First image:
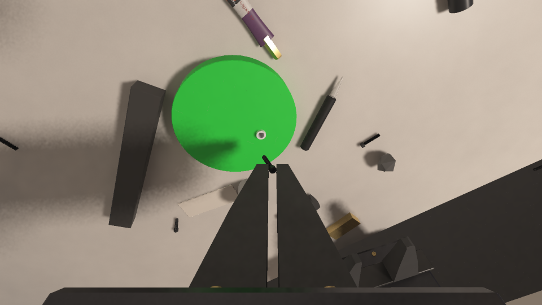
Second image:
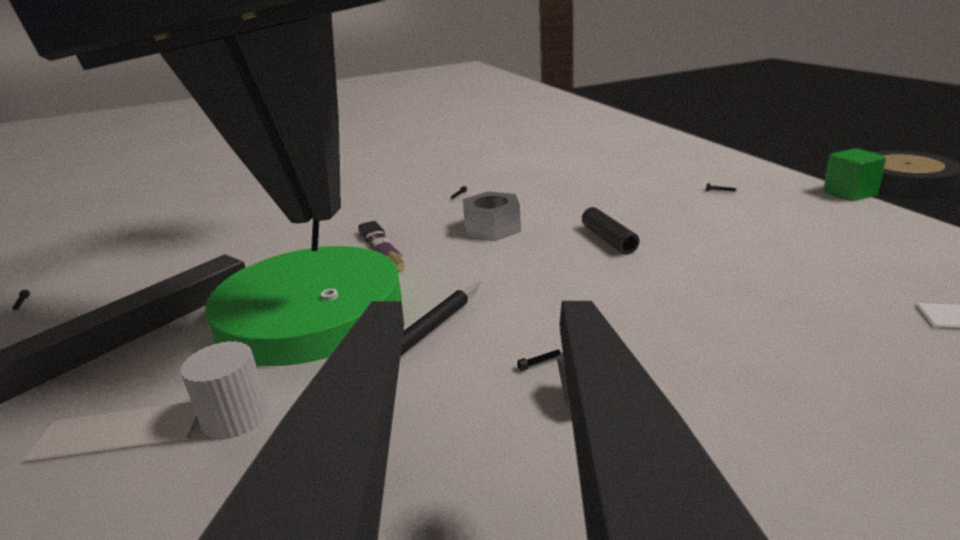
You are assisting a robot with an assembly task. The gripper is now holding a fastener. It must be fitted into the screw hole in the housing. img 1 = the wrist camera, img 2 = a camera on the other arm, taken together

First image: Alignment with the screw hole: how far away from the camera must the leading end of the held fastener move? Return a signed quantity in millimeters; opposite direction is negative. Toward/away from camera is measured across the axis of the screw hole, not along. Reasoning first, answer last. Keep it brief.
The first image: tip at (263, 157), screw hole at (261, 135)
The second image: tip at (314, 250), screw hole at (329, 292)
Let g be the gap along the axis, d the offset away from the first image's camera, and s the offset to the right in the first image
s ≈ -0.8 mm
In the first image it looks 14.5 mm out along the axis: 0.51 g + 0.86 d = 14.5
In the second image it looks 18.9 mm out along the axis: 0.89 g - 0.42 d - 0.18 s = 18.9
Solving: g = 22.7 mm, d = 3.4 mm
Answer: -3.4
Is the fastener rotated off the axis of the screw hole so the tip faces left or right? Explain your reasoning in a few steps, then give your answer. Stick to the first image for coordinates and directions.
Tip at (263, 157)
10 mm back along its center line: (269, 164)
If it were straight, that would be at (265, 166)
The difference has a component of 3.7 px right
At about 1.58 px/mm, that's 3.7 / 1.58 = 2.3 mm
Its back end leans asin(2.3 / 10) = 13° that way, so its tip points left
Answer: Left
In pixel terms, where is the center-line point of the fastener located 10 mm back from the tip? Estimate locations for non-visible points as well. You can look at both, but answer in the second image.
(315, 228)
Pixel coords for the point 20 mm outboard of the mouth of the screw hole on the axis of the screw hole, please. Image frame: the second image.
(320, 252)
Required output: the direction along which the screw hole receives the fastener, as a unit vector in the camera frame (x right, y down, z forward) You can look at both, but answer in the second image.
[0.08, 0.88, 0.46]
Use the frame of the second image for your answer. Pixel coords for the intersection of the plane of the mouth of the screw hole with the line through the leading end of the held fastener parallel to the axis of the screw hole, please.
(324, 296)
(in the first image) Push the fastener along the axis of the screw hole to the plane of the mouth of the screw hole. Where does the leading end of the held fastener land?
(260, 139)
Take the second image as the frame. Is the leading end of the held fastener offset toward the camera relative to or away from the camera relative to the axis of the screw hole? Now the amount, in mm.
Toward, 2.8 mm
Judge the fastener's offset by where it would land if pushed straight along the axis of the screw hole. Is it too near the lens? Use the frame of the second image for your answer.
Yes
